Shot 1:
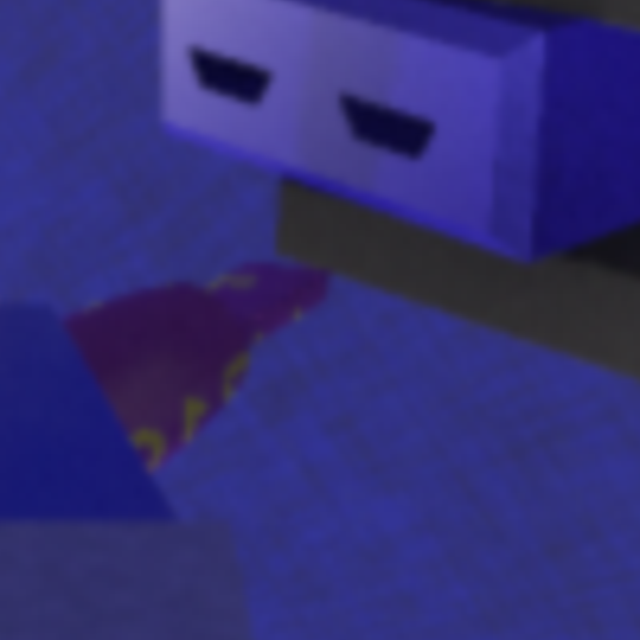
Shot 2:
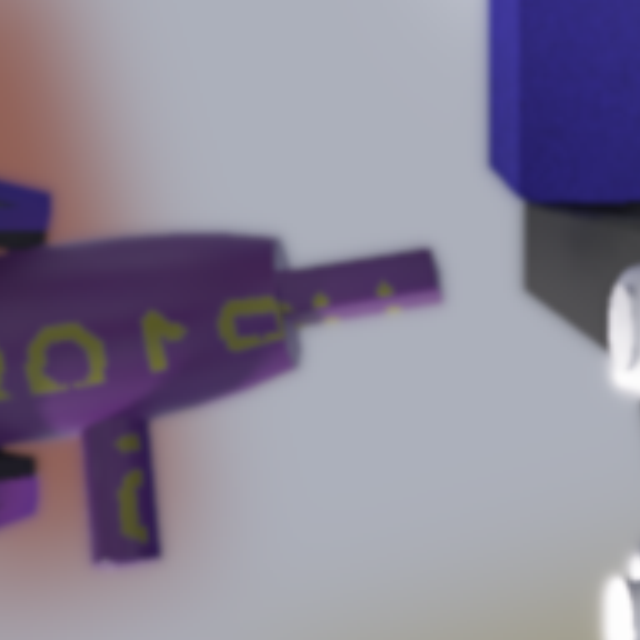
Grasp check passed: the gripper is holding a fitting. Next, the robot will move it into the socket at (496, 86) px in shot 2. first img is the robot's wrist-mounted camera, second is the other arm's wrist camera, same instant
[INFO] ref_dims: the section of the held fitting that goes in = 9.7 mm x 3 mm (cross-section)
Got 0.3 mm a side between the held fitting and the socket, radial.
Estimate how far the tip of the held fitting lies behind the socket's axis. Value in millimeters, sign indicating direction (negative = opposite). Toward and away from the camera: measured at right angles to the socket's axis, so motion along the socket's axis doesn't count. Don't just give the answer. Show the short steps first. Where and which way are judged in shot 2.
Shot 2: tip at [440, 277], socket at [496, 86]
Shot 1: tip at [293, 281], socket at [386, 128]
Let g be the gap along the axis, d the offset away from shot 2's camera, and s the offset downward in shot 2
s ≈ 13.5 mm
In shot 2 it looks 4.1 mm out along the axis: 1.0 g - 0.06 d = 4.1
In shot 1 it looks 10.8 mm out along the axis: 0.71 g + 0.63 d + 0.33 s = 10.8
Solving: g = 4.4 mm, d = 5.1 mm
Final answer: 5.1

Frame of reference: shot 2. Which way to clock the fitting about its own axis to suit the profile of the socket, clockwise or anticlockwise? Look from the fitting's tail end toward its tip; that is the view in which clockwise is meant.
clockwise

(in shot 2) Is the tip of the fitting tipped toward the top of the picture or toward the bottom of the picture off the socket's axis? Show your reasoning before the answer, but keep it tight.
Tip at [440, 277]
30 mm back along its center line: [22, 346]
If it were straight, that would be at [24, 280]
The difference has a component of 64.6 px toward the bottom of the picture
At about 14.04 px/mm, that's 64.6 / 14.04 = 4.6 mm
Its tail end leans asin(4.6 / 30) = 9° that way, so its tip points toward the top of the picture
Final answer: up

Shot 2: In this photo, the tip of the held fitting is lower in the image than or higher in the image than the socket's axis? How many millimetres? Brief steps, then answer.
Tip at [440, 277], socket at [496, 86]
Gap along the axis ≈ 4.4 mm
Pushed straight in, it lands at [501, 277]
Its miss has a component of 190.4 px toward the bottom of the picture
Scale that way ≈ 14.08 px/mm
Offset = 190.4 / 14.08 = 13.5 mm
Final answer: lower, 13.5 mm
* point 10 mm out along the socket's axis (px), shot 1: [296, 156]
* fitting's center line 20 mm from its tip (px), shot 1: [119, 386]
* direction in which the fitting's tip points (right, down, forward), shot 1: [0.74, -0.39, 0.55]
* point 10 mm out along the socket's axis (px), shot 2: [353, 87]
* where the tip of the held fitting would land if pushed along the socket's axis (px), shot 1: [331, 267]
